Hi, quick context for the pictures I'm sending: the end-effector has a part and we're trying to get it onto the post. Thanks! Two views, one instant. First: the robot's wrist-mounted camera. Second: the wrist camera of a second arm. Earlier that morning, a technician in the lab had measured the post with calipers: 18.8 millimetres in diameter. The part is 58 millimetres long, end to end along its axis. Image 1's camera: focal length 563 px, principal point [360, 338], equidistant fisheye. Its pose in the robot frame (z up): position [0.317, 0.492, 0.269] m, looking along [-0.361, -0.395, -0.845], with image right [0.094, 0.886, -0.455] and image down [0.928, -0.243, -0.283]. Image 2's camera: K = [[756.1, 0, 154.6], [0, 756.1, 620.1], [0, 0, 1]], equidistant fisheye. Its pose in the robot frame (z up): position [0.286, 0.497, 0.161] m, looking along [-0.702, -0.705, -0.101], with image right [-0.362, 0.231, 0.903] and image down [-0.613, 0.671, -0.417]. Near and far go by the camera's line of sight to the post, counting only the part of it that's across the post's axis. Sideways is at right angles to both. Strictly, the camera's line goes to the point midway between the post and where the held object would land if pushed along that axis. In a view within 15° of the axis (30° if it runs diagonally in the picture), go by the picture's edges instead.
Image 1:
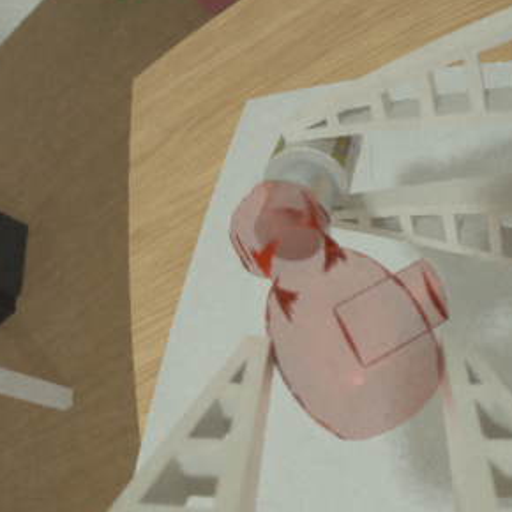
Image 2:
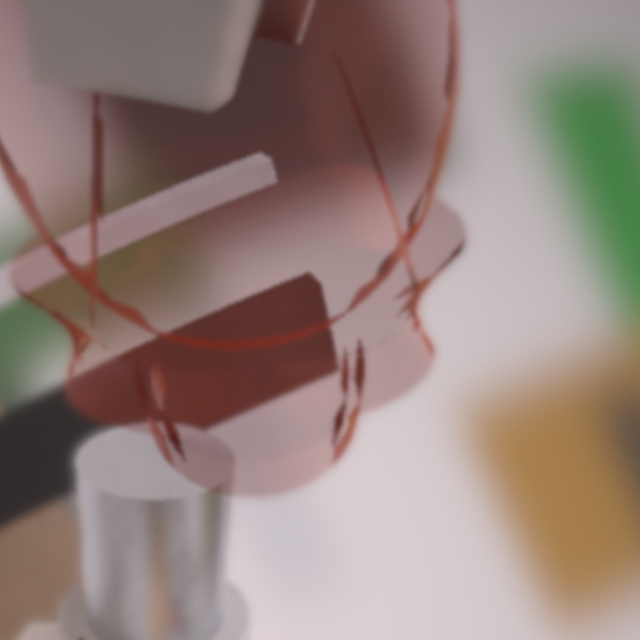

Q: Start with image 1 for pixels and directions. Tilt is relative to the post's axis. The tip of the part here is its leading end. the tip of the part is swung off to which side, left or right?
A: left
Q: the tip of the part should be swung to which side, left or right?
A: right
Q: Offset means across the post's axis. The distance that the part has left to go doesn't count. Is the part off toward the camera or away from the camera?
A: toward the camera
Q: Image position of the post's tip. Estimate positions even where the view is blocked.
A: [288, 235]
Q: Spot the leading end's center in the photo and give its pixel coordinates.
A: [274, 221]
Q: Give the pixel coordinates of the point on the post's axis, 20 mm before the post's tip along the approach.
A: [270, 287]
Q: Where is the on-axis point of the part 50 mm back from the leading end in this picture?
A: [368, 370]
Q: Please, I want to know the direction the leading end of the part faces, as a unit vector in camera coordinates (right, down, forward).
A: [-0.46, -0.70, 0.56]
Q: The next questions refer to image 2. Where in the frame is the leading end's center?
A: [253, 404]
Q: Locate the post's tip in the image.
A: [155, 457]
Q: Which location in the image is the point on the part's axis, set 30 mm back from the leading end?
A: [233, 205]
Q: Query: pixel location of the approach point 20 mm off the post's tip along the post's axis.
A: [154, 293]
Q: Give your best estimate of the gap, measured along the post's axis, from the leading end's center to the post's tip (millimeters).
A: 7.9 mm
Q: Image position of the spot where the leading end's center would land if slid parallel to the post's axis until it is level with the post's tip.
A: [248, 466]
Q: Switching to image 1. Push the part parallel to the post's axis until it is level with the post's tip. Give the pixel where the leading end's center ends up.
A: [281, 202]
